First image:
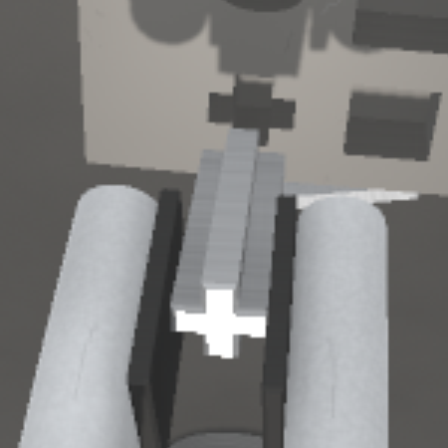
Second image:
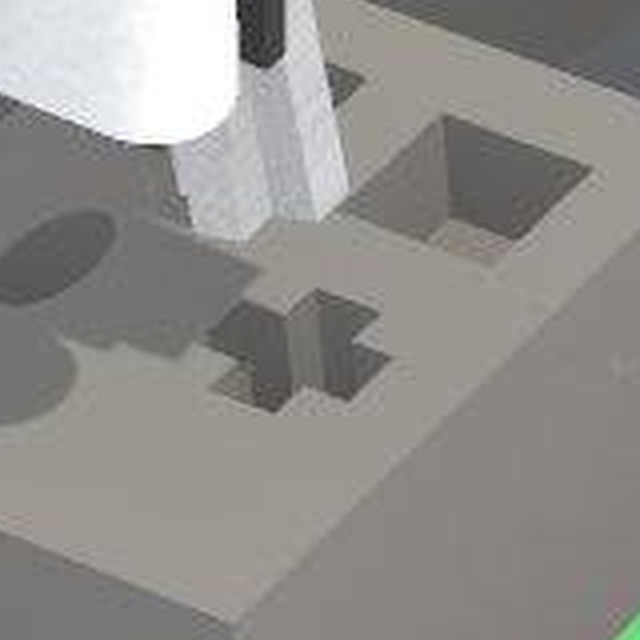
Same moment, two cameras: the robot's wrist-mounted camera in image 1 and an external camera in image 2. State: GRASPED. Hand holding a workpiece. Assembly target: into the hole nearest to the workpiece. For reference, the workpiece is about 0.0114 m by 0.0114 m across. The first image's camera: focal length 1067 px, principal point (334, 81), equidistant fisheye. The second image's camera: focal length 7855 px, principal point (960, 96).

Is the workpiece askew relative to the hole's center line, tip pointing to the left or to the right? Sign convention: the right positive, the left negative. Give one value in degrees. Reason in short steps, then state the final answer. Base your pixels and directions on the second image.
Tip at (265, 198)
10 mm back along its center line: (240, 78)
If it were straight, that would be at (254, 82)
The difference has a component of 13.2 px to the left
At about 14.76 px/mm, that's 13.2 / 14.76 = 0.9 mm
Its back end leans asin(0.9 / 10) = 5° that way, so its tip points to the right
Answer: 5
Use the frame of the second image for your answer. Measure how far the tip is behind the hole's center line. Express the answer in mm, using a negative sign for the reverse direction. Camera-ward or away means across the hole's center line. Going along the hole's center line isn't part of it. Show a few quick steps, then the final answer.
The second image: tip at (265, 198), hole at (294, 350)
The first image: tip at (244, 161), hole at (251, 111)
Let g be the gap along the axis, d the offset away from the second image's camera, and s the offset to the right in the second image
s ≈ -1.0 mm
In the second image it looks 10.6 mm out along the axis: 0.78 g + 0.62 d = 10.6
In the first image it looks 7.0 mm out along the axis: 0.61 g - 0.53 d + 0.59 s = 7.0
Solving: g = 13.0 mm, d = 0.7 mm
Answer: 0.7
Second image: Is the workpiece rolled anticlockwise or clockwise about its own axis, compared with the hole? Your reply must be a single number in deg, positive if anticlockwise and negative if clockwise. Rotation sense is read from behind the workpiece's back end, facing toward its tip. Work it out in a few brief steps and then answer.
Across its tip, its midline runs from (204, 185) to (327, 212)
Matched to the hole, that would run from (206, 182) to (325, 214)
So it's rolled about 3° anticlockwise
Answer: 3
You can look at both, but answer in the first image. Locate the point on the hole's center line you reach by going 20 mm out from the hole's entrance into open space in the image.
(239, 201)
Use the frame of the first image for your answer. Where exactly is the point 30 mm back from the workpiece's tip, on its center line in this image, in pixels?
(223, 304)
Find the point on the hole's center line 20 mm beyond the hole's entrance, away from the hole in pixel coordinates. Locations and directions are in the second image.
(272, 122)
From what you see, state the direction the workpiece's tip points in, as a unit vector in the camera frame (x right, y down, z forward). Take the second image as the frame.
[0.12, 0.82, 0.56]
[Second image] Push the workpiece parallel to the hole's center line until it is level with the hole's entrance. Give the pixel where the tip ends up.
(280, 345)
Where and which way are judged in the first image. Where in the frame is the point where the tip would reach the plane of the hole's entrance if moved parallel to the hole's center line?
(251, 105)
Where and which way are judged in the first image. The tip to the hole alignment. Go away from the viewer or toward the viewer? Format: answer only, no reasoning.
away
